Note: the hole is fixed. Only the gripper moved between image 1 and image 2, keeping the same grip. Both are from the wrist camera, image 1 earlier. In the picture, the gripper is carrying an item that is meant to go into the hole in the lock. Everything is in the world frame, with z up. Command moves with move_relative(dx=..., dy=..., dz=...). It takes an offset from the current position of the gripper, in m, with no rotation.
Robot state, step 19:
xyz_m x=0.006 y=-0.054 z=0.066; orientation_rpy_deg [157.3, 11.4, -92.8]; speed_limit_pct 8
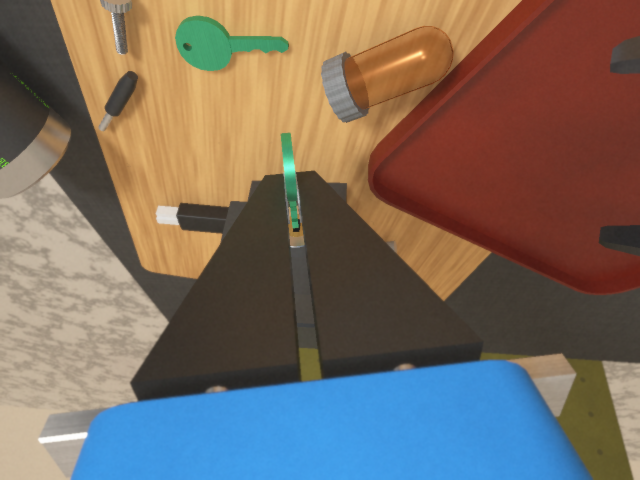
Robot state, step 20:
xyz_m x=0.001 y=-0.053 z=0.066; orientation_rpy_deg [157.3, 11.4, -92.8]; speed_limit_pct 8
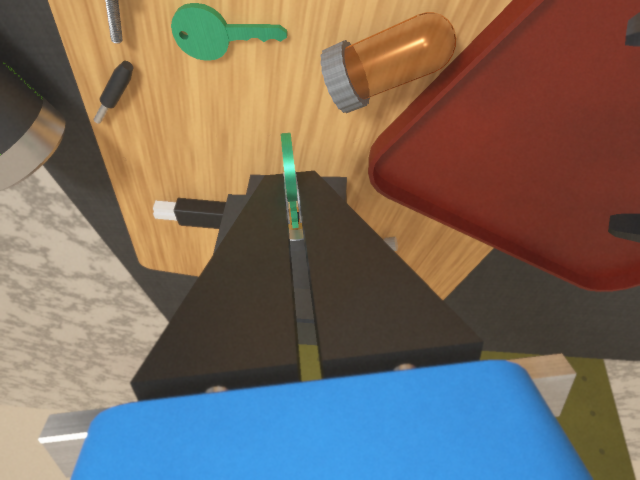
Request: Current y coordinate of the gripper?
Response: -0.053 m
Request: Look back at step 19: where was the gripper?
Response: x=0.006 y=-0.054 z=0.066
